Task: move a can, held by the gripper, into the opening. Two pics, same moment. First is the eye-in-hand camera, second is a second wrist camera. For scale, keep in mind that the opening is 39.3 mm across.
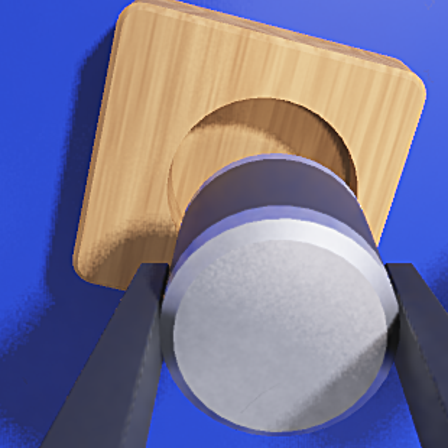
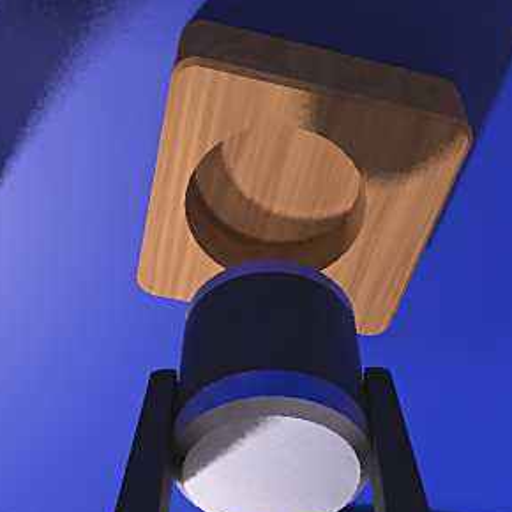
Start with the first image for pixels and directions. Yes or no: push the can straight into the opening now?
Yes. It's lined up and straight, so guide it straight in.
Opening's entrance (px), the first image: [262, 193]
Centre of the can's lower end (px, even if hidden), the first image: [273, 242]
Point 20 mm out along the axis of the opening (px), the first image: [264, 224]
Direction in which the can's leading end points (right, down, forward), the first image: [0.00, -0.39, 0.92]
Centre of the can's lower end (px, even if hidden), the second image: [270, 321]
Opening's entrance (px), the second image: [275, 209]
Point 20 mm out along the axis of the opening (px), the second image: [275, 264]
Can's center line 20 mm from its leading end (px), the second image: [270, 397]
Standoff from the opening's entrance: 35.2 mm
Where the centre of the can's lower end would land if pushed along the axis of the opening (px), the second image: [270, 217]
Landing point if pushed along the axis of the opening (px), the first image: [268, 184]
